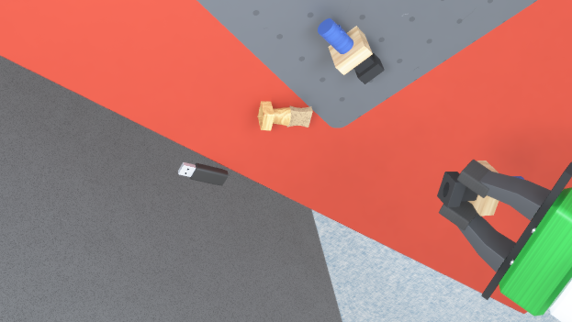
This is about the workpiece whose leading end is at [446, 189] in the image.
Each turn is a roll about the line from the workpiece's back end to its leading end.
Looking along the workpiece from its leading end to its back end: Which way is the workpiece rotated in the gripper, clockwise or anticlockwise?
Anticlockwise
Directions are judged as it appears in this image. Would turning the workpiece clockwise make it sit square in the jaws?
Yes
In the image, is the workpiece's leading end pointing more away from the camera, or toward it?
Toward
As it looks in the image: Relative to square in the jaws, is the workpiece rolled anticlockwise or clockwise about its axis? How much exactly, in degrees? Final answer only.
Anticlockwise, 13°
